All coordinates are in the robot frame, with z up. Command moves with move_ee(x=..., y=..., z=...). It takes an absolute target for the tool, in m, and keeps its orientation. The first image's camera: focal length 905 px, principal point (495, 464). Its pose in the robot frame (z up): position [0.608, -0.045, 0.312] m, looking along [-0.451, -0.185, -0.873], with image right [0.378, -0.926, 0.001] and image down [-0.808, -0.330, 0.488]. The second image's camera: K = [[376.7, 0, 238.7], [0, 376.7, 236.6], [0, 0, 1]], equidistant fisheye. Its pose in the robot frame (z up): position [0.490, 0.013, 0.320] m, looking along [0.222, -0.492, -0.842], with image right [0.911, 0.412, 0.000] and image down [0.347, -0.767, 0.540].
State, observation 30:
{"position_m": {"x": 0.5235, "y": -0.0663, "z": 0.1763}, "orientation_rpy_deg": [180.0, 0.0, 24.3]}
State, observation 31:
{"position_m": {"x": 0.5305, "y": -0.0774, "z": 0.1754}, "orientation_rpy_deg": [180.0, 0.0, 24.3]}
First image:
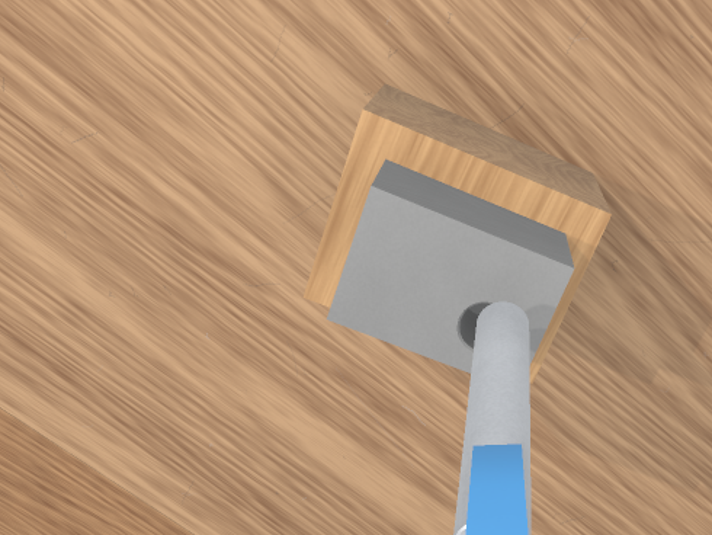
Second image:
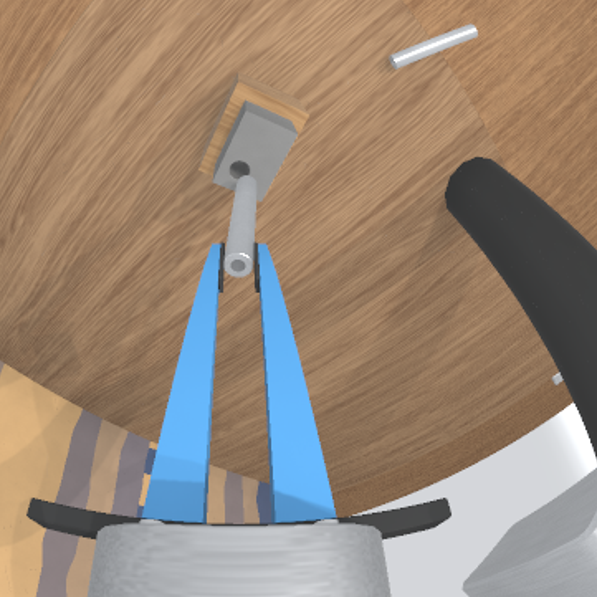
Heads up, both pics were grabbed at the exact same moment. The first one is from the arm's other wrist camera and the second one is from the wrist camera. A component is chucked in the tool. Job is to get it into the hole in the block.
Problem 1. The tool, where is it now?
{"x": 0.5305, "y": -0.0774, "z": 0.1754}

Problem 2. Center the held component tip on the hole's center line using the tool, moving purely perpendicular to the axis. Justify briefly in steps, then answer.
Now at {"x": 0.5305, "y": -0.0774, "z": 0.1754}
Move by {"x": -0.0063, "y": 0.0024, "z": 0.0000}
x: 0.5305 - 0.0063 = 0.5242
y: -0.0774 + 0.0024 = -0.0750
z: 0.1754 + 0.0000 = 0.1754
=> move_ee(x=0.5242, y=-0.0750, z=0.1754)
